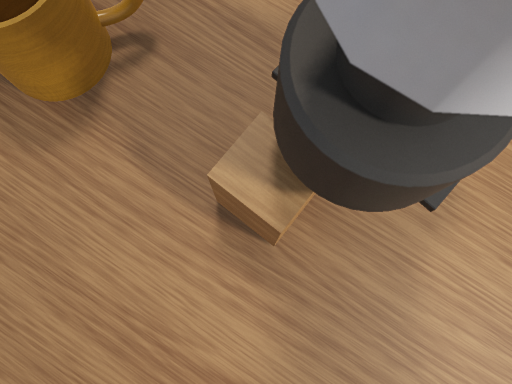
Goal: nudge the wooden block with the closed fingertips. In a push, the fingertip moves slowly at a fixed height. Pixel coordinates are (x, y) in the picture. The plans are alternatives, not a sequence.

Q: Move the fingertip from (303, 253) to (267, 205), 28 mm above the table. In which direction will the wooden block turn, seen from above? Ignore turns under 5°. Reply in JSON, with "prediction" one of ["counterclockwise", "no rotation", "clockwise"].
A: {"prediction": "clockwise"}

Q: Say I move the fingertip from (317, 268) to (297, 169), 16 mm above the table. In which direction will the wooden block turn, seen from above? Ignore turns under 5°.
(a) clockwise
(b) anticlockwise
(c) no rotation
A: b

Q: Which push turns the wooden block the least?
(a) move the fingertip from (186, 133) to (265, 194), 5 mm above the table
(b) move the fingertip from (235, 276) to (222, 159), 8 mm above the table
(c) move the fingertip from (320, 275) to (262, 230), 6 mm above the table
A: (a)
